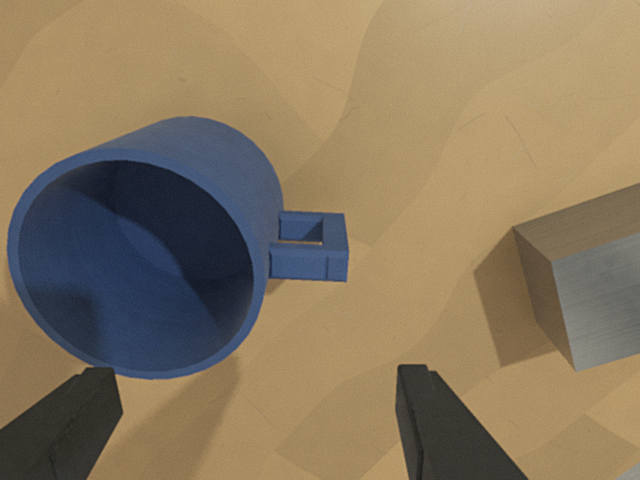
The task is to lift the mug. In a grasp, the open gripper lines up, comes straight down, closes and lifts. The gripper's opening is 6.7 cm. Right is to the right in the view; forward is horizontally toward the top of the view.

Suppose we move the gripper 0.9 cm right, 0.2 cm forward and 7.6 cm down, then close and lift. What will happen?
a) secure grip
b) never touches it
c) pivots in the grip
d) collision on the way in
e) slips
a
